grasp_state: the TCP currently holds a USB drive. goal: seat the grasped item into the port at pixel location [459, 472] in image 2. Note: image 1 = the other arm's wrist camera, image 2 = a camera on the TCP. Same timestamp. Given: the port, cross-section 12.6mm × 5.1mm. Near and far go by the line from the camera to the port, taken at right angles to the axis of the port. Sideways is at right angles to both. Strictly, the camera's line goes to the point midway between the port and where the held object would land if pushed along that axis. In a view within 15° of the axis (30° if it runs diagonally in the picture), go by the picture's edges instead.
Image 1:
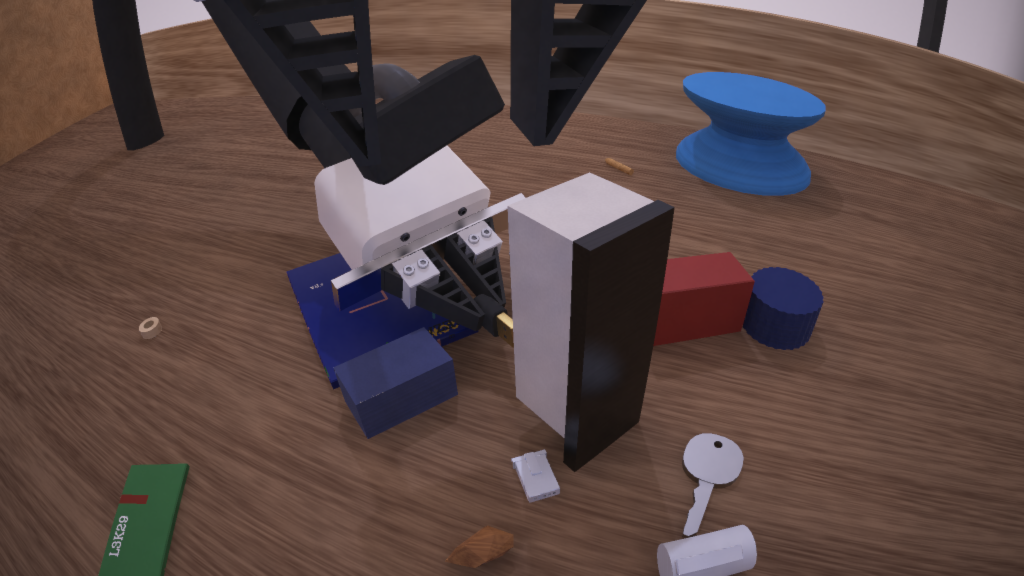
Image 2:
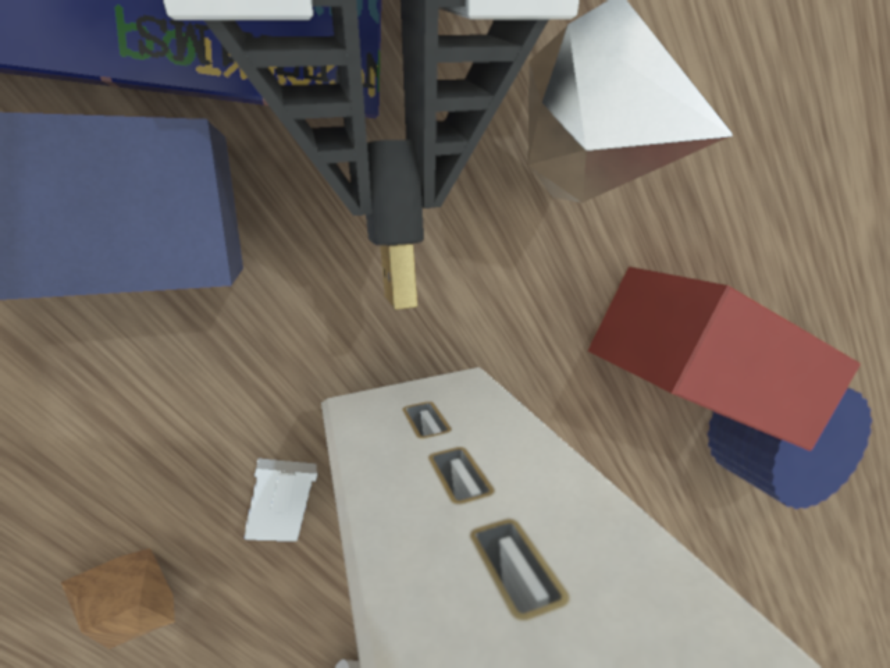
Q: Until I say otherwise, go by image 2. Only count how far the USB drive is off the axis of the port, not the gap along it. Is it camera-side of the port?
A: No.

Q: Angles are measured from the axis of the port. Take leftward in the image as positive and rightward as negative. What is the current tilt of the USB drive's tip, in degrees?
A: 2°

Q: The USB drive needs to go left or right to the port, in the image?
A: Right
